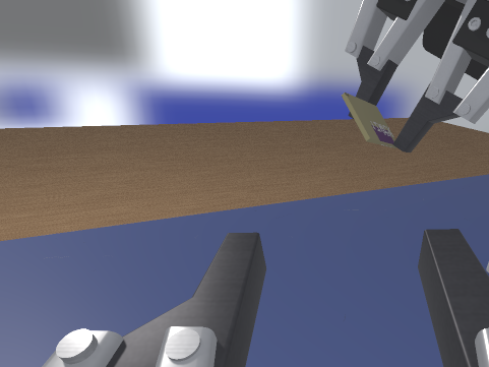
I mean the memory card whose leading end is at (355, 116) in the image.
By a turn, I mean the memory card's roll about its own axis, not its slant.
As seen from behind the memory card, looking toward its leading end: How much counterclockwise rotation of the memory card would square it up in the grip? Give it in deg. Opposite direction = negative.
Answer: -25
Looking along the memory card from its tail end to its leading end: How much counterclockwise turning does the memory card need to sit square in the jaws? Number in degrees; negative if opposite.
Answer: -25
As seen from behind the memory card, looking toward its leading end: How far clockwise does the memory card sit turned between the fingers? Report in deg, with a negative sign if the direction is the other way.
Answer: -25
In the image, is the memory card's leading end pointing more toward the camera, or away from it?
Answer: toward
